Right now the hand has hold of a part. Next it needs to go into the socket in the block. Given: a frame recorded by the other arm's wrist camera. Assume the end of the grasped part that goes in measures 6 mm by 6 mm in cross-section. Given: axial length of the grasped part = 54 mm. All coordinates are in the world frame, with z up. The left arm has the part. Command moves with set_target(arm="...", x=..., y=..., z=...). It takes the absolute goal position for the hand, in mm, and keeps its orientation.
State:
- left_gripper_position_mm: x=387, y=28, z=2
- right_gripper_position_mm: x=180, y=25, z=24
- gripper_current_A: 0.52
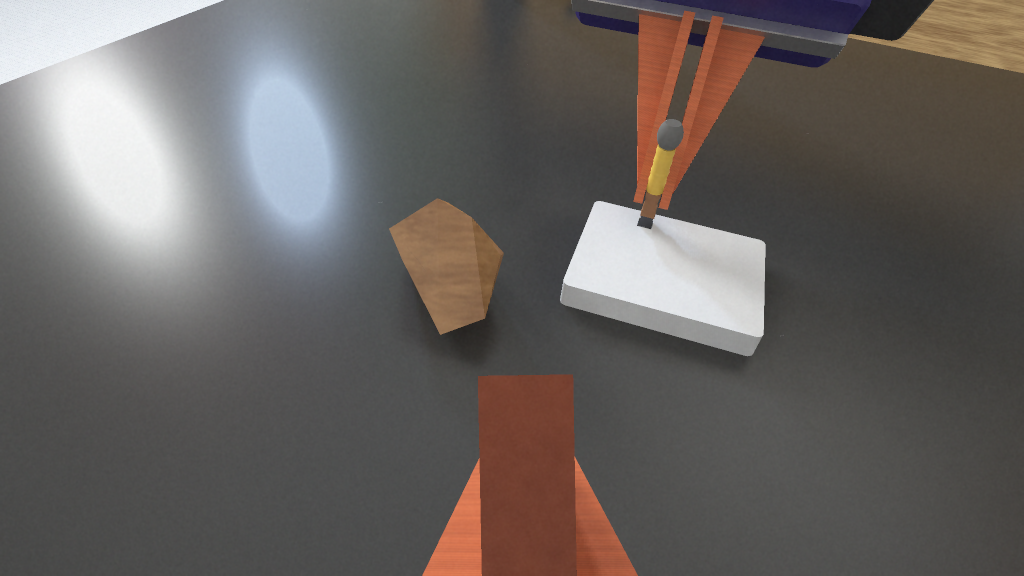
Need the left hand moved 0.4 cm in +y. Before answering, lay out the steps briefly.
Now at x=387, y=28, z=2
Move by x=0, y=4, z=0
x: 387 + 0 = 387
y: 28 + 4 = 32
z: 2 + 0 = 2
So: set_target(arm="left", x=387, y=32, z=2)
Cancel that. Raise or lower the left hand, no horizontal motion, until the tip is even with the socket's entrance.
set_target(arm="left", x=387, y=28, z=2)
